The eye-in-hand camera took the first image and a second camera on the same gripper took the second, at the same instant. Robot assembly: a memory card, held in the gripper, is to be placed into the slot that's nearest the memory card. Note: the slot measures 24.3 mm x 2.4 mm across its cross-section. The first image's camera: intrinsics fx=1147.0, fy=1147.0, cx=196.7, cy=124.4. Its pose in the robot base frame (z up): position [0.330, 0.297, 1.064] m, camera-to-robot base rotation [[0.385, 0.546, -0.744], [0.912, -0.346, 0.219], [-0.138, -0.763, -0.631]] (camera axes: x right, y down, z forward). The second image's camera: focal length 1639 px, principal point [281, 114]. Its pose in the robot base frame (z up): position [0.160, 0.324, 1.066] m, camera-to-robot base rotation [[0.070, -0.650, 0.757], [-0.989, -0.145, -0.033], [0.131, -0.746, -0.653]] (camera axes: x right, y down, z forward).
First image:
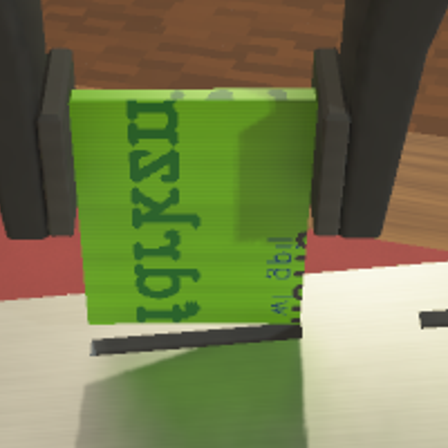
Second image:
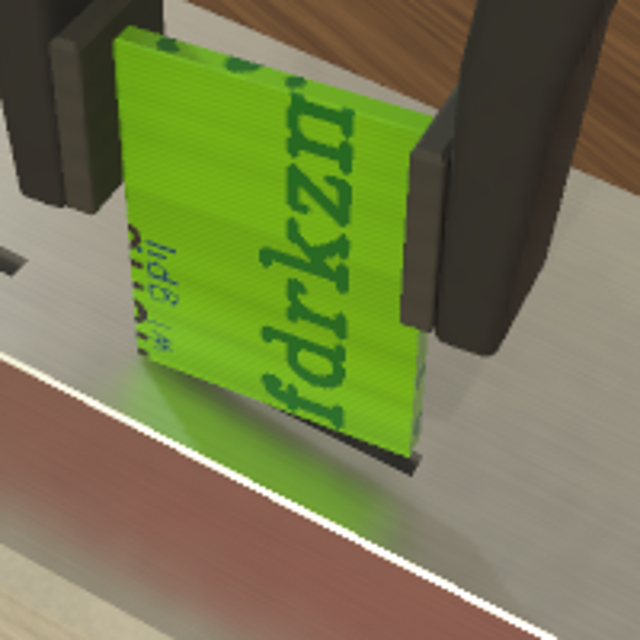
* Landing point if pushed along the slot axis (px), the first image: [196, 328]
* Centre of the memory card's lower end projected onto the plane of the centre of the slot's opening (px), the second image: [272, 411]
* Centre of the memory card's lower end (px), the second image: [275, 397]
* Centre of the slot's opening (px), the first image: [195, 339]
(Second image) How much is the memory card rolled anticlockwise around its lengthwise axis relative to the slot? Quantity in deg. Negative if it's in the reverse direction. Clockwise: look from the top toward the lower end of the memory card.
1
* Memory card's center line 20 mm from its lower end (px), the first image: [193, 187]
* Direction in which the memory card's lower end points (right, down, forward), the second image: [0.00, 0.78, 0.62]
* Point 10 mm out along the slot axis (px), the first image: [182, 279]
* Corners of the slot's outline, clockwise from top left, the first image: [91, 339], [301, 321], [302, 338], [89, 356]
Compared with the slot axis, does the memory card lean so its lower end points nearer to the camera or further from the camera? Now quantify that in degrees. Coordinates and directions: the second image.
1° nearer
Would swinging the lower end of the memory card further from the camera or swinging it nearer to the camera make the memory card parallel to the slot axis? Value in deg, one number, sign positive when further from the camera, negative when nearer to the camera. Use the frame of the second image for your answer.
1
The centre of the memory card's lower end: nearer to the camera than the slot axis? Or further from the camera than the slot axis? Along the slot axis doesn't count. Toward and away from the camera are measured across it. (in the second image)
Nearer
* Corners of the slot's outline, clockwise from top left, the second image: [160, 325], [423, 455], [411, 477], [145, 343]
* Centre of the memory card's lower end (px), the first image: [194, 318]
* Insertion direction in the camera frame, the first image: [0.14, 0.76, 0.63]
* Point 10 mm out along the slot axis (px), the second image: [299, 316]
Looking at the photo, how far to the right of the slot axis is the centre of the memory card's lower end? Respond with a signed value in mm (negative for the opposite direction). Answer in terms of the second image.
-0.6
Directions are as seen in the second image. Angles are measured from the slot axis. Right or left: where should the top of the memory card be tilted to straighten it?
right
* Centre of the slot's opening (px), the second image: [282, 398]
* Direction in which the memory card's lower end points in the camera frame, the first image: [0.00, 0.78, 0.62]
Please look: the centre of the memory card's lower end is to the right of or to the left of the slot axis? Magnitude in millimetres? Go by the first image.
0.3 mm right
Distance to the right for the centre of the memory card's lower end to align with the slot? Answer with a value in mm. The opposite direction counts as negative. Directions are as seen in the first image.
-0.3
